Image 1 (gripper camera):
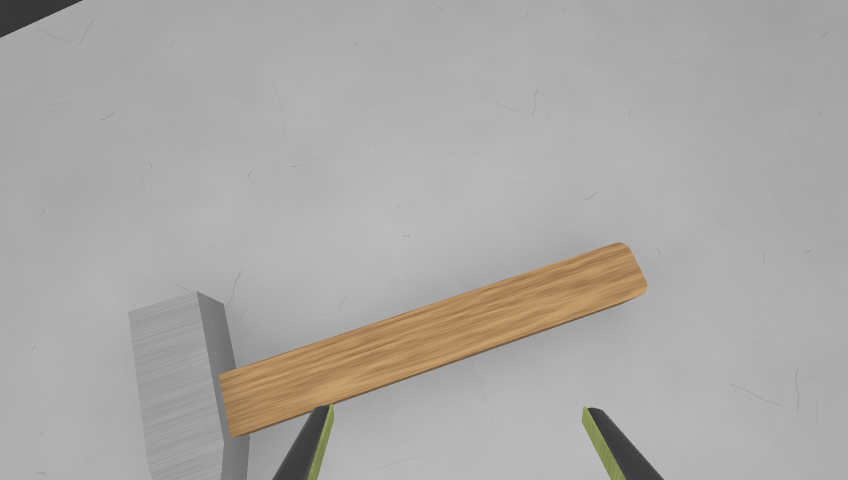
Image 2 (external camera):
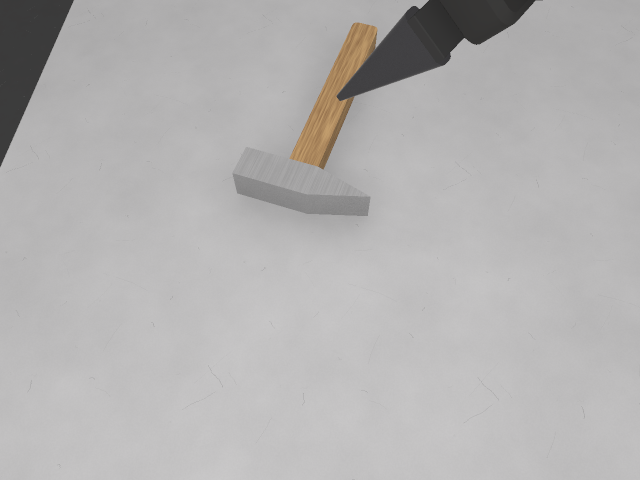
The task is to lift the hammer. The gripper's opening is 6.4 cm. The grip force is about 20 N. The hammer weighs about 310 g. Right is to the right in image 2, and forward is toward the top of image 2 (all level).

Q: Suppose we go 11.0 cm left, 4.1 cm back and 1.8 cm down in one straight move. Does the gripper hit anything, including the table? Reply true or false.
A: false
